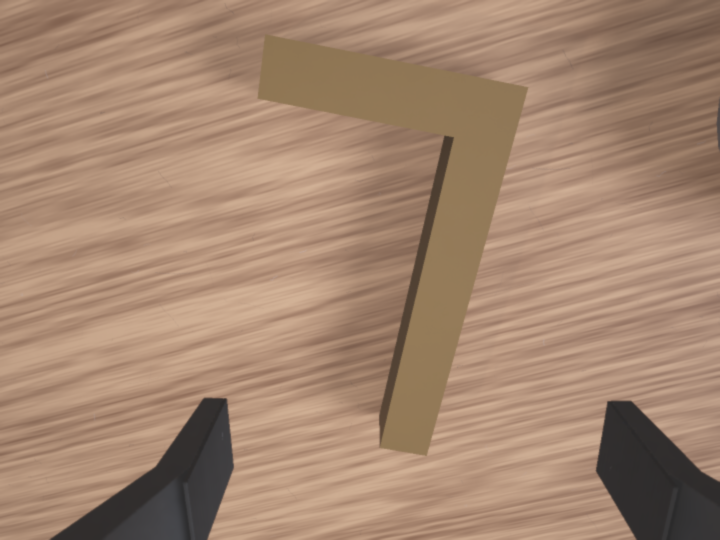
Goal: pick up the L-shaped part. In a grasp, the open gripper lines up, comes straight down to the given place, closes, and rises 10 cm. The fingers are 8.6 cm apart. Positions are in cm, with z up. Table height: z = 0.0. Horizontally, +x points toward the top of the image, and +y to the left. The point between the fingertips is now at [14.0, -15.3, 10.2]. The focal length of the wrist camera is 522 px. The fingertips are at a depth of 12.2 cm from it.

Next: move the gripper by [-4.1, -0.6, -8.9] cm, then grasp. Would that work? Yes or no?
Yes

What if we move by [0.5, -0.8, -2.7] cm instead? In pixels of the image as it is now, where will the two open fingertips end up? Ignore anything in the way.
[283, 359] and [593, 361]

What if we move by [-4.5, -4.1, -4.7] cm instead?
[394, 462] and [646, 465]
